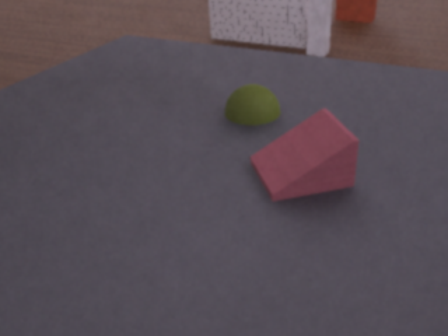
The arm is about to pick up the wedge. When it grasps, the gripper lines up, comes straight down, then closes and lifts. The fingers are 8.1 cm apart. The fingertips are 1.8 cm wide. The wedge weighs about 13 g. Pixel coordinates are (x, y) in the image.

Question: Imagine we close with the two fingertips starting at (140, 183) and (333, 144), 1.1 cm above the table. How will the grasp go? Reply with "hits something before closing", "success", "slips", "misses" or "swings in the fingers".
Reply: hits something before closing
